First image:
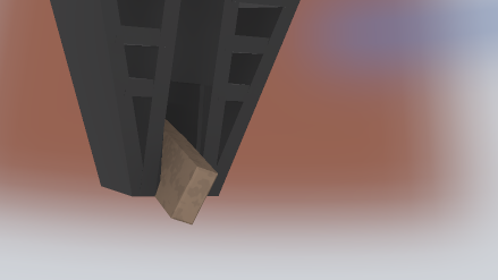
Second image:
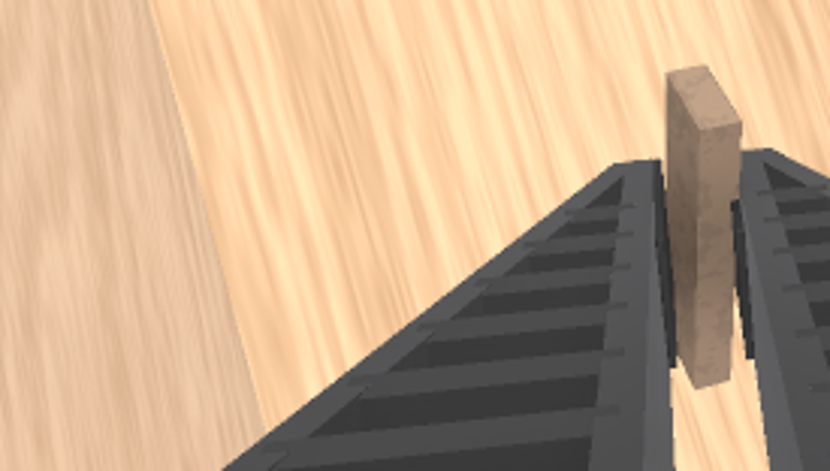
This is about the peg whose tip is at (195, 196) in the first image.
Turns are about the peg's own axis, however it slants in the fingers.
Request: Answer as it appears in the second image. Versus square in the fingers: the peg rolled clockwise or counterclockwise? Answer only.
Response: Counterclockwise
